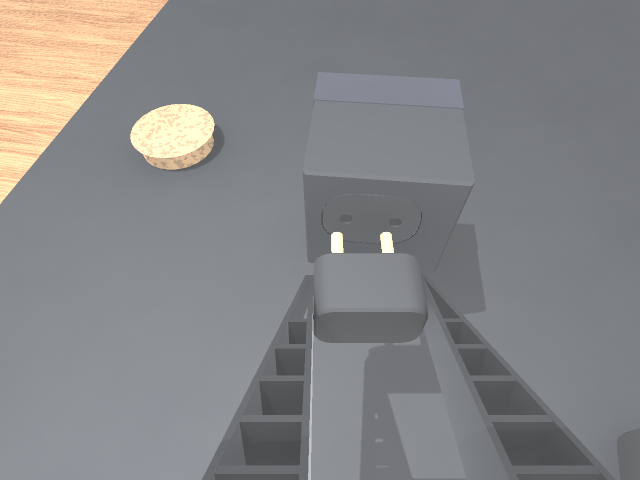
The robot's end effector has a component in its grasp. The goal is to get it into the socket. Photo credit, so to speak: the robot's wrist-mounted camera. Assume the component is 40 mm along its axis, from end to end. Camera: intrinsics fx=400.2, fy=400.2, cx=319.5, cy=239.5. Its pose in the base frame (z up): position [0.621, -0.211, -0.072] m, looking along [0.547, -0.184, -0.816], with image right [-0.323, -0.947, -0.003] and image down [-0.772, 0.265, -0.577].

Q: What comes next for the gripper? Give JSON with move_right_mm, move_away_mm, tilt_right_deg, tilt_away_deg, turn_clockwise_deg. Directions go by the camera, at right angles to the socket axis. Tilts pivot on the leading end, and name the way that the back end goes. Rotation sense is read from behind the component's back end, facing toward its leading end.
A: {"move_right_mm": 3.4, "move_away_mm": -2.4, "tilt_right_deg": -6, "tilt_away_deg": 3, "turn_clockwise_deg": 0}

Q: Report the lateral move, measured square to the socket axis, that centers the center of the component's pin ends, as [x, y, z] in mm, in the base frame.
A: [-1.3, -2.9, 2.6]

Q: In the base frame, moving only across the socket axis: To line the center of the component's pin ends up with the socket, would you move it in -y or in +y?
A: -y

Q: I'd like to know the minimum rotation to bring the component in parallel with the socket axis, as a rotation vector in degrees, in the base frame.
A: [-1, -3, -6]

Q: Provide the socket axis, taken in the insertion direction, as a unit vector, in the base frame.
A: [0.91, -0.41, 0.00]

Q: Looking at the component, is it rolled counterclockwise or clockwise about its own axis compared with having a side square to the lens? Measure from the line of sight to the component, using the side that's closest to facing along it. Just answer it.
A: clockwise
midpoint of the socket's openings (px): (370, 221)
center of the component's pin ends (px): (361, 234)
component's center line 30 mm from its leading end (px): (366, 302)
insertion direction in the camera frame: [0.10, -0.81, 0.57]
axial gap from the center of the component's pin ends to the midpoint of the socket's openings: 5 mm
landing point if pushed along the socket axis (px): (361, 224)
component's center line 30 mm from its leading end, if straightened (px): (358, 304)
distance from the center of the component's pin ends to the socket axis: 4 mm
